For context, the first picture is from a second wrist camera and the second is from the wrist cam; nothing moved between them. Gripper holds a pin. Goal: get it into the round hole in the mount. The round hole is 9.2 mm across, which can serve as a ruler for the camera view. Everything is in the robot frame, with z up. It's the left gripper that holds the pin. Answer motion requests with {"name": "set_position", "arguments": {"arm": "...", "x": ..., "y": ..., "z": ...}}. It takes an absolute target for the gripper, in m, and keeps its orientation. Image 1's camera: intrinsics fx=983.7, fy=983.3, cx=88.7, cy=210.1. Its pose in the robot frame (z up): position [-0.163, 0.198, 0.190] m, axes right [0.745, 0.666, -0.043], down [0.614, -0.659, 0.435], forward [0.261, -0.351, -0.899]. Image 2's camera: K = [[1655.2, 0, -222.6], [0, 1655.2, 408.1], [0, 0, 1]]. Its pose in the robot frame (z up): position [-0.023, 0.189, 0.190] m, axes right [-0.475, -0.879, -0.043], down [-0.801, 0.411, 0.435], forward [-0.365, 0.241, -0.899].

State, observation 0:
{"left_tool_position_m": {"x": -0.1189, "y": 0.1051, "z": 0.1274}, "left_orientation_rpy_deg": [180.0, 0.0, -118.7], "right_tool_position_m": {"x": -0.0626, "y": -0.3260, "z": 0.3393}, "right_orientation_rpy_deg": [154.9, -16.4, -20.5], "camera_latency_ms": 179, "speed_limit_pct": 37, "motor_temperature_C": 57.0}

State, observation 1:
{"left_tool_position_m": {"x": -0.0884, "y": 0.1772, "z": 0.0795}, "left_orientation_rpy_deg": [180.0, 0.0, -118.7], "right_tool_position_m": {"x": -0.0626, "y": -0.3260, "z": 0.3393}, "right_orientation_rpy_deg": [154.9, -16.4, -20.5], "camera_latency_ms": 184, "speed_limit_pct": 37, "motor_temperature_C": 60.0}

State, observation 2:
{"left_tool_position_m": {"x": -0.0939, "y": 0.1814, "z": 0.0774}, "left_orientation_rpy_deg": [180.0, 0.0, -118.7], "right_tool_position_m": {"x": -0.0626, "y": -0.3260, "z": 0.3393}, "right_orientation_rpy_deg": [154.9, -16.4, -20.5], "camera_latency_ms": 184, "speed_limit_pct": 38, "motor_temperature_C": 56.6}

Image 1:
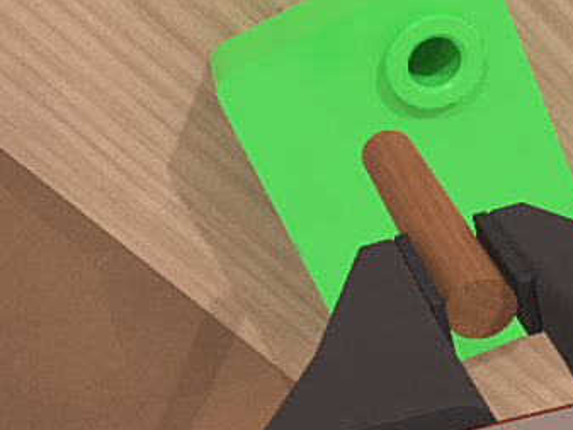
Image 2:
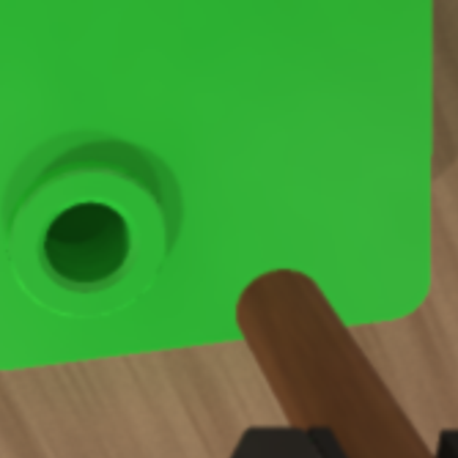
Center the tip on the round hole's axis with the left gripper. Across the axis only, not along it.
{"name": "set_position", "arguments": {"arm": "left", "x": -0.0893, "y": 0.1953, "z": 0.0774}}
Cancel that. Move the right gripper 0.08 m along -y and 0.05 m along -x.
{"name": "set_position", "arguments": {"arm": "right", "x": -0.1126, "y": -0.4060, "z": 0.3393}}
